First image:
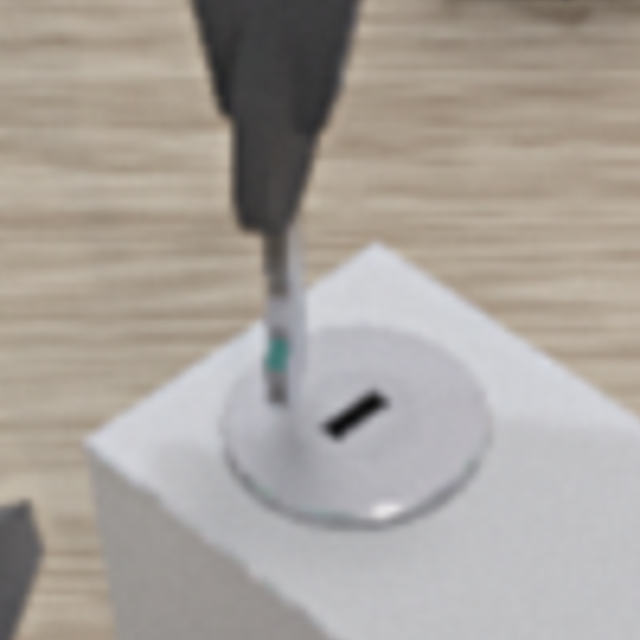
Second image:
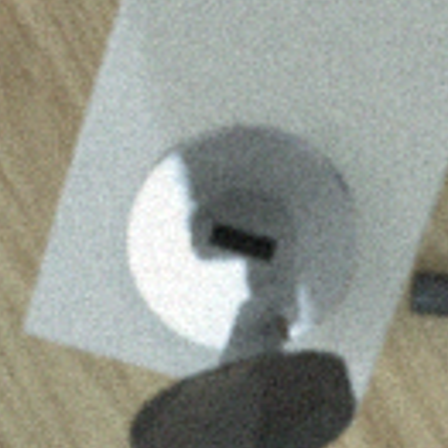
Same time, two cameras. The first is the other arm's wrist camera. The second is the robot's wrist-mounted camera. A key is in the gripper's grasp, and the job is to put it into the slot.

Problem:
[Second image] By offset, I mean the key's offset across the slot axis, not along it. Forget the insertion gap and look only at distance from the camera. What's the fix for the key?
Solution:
Move it toward the camera.
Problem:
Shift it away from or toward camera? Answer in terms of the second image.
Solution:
Toward
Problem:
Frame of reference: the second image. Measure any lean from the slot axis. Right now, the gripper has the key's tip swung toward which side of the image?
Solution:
Right
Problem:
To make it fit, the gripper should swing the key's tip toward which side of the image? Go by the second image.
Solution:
Left
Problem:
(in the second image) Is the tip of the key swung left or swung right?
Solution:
It's swung right.
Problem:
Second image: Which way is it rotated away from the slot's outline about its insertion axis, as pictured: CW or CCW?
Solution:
CCW
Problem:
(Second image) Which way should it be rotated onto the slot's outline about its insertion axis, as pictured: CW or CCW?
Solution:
CW
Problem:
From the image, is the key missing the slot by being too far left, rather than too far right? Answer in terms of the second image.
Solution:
No
